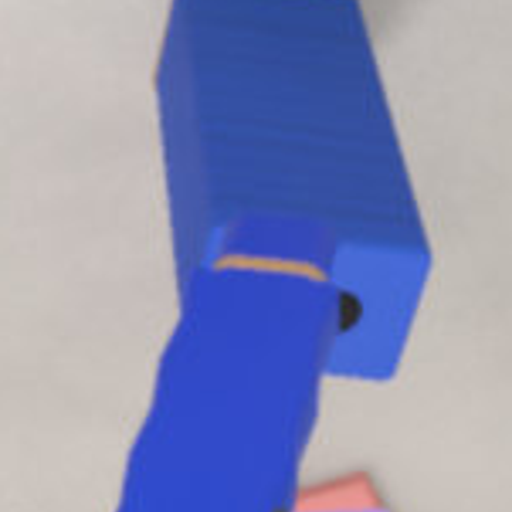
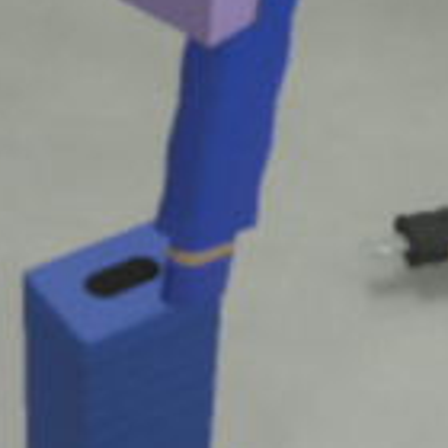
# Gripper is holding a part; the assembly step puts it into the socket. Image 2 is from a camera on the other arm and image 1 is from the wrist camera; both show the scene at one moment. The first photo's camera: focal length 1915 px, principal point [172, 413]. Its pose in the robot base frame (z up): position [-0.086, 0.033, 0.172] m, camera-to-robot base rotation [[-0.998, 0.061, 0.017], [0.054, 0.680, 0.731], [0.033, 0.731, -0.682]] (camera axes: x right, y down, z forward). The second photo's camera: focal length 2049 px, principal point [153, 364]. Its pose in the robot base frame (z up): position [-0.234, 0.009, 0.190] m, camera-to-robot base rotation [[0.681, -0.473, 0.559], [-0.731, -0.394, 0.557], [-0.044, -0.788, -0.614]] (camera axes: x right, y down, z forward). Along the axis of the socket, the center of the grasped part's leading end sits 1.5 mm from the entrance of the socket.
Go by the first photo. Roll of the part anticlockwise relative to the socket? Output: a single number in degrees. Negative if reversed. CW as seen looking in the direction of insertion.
13.6
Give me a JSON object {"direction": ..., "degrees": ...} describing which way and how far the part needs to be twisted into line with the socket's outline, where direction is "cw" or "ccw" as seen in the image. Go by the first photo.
{"direction": "cw", "degrees": 13.6}
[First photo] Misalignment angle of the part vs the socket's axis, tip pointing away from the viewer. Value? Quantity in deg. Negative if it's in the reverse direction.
-3.4
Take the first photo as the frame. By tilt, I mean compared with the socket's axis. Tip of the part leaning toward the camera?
Yes
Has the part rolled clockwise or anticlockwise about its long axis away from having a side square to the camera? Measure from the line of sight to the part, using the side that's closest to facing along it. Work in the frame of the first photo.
anticlockwise
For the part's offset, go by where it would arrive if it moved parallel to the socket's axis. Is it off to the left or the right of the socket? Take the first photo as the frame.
left
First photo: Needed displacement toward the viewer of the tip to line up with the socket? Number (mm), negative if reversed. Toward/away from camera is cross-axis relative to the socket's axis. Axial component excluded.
-9.4
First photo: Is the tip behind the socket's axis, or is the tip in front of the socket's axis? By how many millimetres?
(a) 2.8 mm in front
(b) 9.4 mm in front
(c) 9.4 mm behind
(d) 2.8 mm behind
b
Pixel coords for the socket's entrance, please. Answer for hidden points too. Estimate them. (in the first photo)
[307, 309]
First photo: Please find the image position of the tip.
[282, 234]
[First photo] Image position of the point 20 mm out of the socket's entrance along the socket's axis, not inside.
[335, 455]
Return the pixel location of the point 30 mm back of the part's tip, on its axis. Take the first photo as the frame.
[209, 491]
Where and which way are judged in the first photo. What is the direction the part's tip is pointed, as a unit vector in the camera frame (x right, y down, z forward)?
[0.22, -0.70, 0.68]
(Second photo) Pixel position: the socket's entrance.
[122, 276]
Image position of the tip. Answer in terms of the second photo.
[192, 295]
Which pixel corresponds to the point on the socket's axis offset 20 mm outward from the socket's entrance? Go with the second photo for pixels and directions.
[126, 143]
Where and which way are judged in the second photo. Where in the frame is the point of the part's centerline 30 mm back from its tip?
[236, 53]
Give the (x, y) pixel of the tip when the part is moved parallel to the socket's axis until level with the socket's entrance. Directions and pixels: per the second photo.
[192, 305]
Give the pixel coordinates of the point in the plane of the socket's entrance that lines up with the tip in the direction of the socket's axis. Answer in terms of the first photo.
[280, 225]
